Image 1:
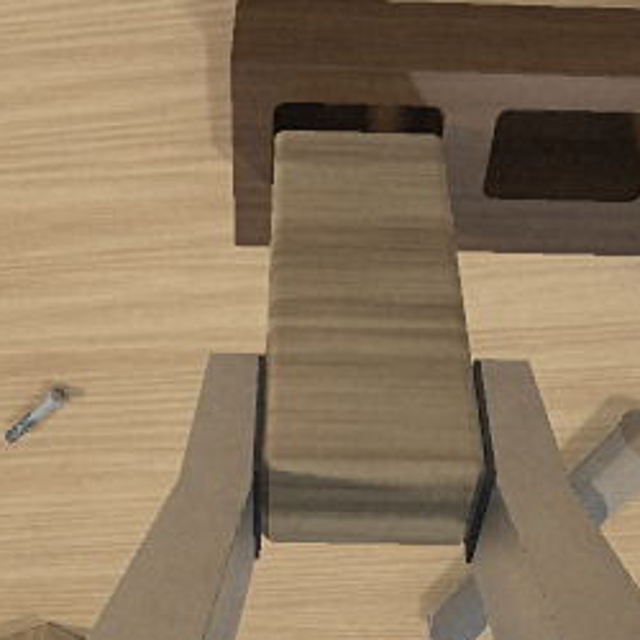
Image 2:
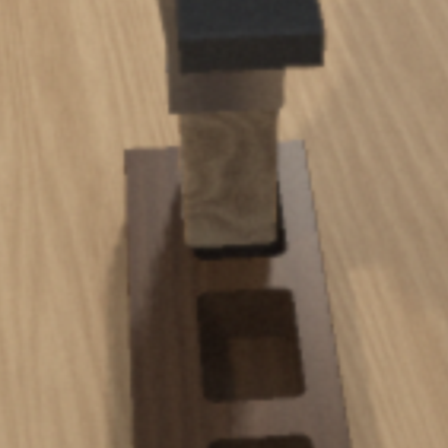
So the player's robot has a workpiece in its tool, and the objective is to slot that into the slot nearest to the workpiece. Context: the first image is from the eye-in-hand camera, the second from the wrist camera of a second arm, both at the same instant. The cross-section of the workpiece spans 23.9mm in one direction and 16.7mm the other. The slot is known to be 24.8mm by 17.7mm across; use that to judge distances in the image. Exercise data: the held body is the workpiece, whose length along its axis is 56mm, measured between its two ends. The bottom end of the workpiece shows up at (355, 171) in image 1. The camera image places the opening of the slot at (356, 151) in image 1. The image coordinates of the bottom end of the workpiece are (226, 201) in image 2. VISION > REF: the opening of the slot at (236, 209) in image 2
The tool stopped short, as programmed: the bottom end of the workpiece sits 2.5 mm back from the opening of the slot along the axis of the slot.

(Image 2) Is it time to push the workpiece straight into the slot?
Not yet. Move the workpiece 1.9 mm right. Then slide it straight in.
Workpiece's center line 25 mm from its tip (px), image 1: (360, 299)
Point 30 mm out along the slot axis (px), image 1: (362, 304)
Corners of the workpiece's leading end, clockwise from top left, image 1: (282, 131), (435, 135), (424, 209), (281, 206)
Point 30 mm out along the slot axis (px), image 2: (236, 94)
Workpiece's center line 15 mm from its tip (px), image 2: (225, 145)
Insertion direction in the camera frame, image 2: [0.00, 0.77, 0.64]
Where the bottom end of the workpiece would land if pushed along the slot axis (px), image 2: (226, 210)
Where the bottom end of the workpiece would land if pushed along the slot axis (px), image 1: (355, 161)
